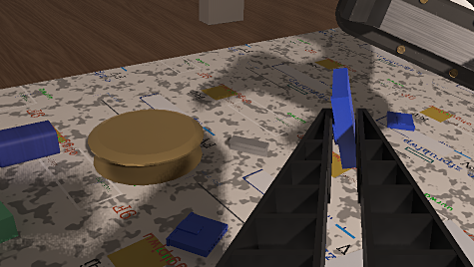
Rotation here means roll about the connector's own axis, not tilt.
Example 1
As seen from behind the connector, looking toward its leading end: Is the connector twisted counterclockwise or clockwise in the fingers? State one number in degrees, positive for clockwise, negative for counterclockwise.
-7.6
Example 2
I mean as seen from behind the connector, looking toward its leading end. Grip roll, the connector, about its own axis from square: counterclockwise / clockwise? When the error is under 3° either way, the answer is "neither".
counterclockwise
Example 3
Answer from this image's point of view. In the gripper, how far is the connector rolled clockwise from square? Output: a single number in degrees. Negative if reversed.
-7.6
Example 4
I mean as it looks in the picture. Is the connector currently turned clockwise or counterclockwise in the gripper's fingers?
counterclockwise
